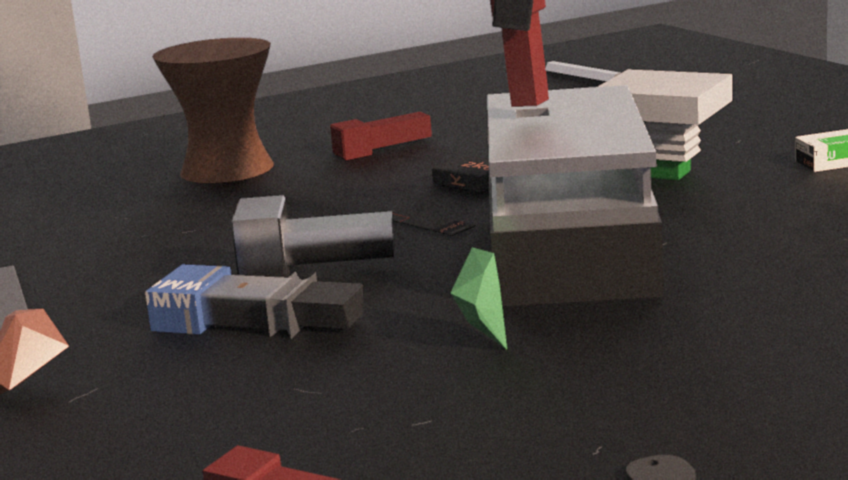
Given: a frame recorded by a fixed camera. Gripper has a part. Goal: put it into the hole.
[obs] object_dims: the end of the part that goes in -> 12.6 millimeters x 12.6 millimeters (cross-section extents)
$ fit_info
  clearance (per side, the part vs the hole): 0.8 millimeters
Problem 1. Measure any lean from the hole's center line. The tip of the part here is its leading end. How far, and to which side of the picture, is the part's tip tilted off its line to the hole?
3.7° to the right
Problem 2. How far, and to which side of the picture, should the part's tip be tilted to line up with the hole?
3.7° to the left
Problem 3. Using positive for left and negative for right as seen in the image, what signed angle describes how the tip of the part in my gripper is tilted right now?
-3.7°
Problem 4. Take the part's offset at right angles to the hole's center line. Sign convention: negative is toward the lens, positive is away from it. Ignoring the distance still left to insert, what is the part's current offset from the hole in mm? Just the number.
-9
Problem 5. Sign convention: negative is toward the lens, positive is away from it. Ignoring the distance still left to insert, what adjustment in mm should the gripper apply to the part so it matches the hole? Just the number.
9
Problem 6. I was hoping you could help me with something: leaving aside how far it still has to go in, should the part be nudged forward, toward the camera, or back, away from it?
back
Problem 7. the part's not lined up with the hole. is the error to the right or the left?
to the left
